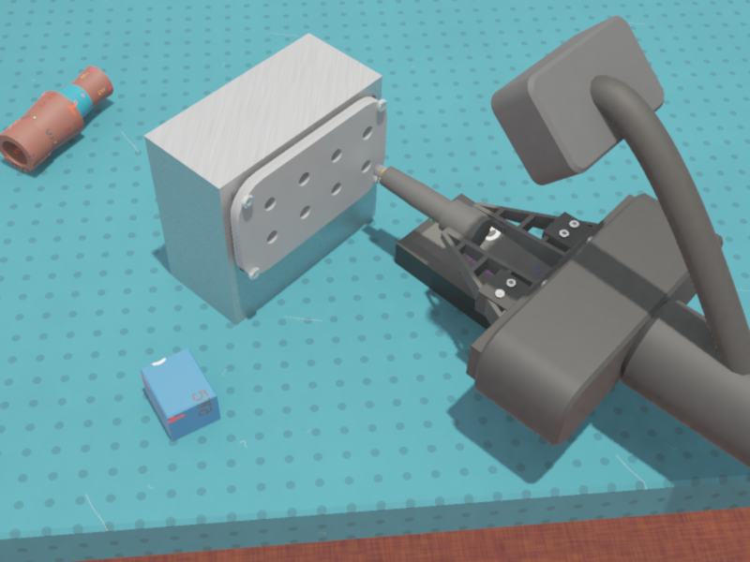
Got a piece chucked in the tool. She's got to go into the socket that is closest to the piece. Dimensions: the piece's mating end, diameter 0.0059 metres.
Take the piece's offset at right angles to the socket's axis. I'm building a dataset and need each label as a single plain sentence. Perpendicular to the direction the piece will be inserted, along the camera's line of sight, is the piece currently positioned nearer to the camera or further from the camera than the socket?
It is positioned further from the camera.
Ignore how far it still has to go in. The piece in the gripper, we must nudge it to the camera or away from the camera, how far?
To the camera, 3 mm.
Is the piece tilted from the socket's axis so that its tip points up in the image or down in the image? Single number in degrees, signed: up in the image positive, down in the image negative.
0
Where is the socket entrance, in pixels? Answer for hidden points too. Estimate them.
[366, 166]
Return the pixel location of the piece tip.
[376, 169]
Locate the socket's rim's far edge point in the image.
[369, 167]
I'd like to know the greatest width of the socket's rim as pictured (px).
13
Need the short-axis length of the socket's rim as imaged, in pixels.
6
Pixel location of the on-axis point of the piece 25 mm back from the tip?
[416, 194]
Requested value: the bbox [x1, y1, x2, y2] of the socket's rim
[361, 160, 370, 172]
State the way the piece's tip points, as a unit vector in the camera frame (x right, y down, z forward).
[-0.76, -0.52, 0.40]
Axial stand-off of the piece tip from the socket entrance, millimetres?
4 mm
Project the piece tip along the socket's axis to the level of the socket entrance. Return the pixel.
[370, 165]
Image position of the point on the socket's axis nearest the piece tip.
[372, 170]
